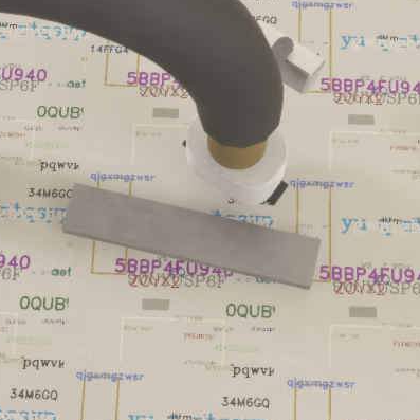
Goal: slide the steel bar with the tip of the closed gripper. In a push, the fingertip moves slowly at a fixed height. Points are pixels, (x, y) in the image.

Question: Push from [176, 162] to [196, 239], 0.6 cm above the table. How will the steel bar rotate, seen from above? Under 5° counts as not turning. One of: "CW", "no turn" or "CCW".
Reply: no turn
